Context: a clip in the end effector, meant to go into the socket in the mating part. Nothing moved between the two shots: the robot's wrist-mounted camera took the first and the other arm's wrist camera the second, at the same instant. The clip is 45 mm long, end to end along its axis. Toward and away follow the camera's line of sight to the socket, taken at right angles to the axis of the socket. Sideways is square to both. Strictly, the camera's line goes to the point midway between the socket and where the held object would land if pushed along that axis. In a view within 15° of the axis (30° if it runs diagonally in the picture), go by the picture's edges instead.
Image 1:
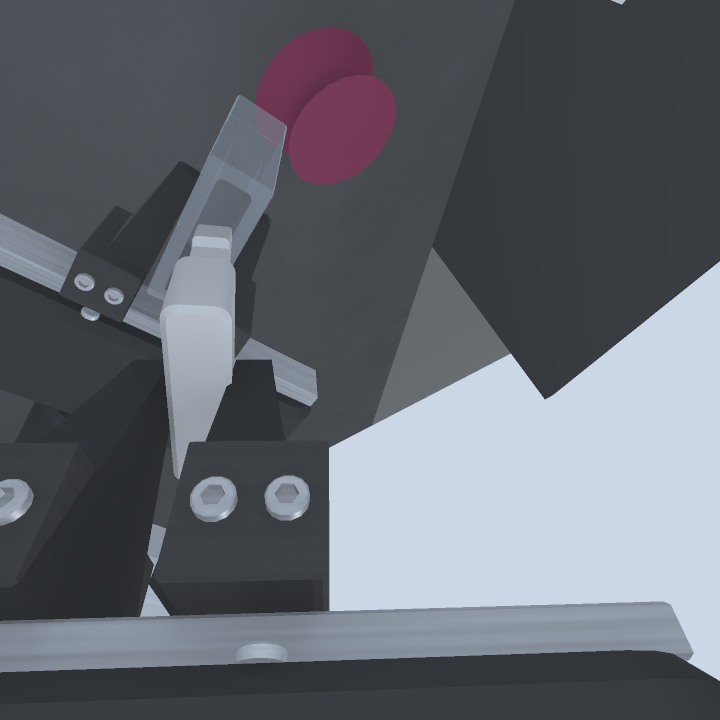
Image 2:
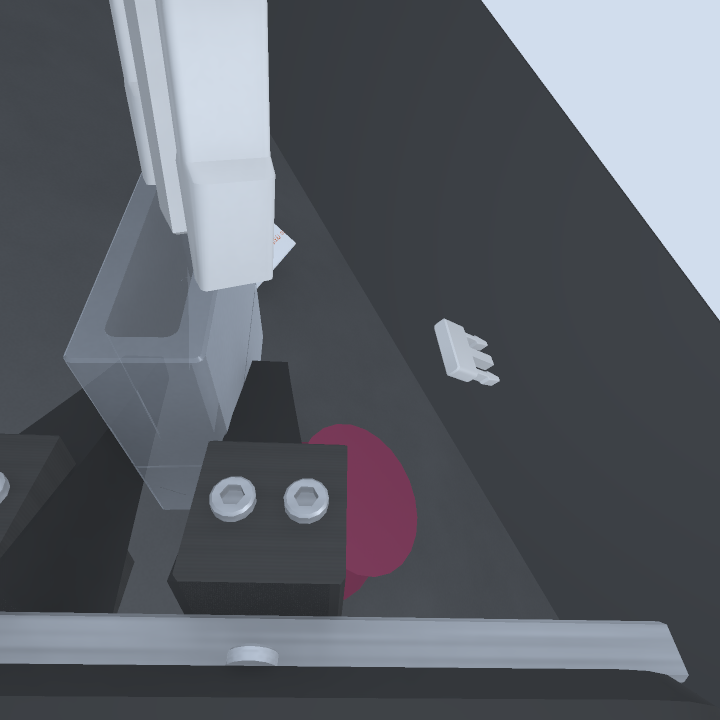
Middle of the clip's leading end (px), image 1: (215, 288)
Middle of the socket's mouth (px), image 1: (205, 246)
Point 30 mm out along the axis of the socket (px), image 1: (176, 324)
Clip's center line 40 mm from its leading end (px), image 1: (201, 391)
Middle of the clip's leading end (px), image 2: (198, 220)
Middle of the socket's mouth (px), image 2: (169, 239)
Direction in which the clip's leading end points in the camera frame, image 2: [-0.10, 0.76, 0.65]
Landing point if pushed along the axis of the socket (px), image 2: (208, 263)
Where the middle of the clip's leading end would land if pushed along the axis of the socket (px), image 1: (220, 272)
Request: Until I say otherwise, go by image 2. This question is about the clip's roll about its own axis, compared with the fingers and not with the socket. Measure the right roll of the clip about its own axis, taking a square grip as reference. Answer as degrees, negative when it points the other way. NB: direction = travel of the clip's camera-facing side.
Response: -7
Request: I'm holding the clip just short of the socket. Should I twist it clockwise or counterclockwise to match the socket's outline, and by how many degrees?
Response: Clockwise, 25 degrees.
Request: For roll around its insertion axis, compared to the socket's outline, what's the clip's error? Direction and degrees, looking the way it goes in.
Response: Counterclockwise 25°
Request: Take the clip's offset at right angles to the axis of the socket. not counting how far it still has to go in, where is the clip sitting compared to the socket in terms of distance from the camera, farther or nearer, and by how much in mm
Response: nearer, 7 mm
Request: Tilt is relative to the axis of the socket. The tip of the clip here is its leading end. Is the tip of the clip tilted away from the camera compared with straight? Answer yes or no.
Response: no
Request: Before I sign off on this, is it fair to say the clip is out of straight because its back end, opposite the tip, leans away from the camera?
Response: Yes
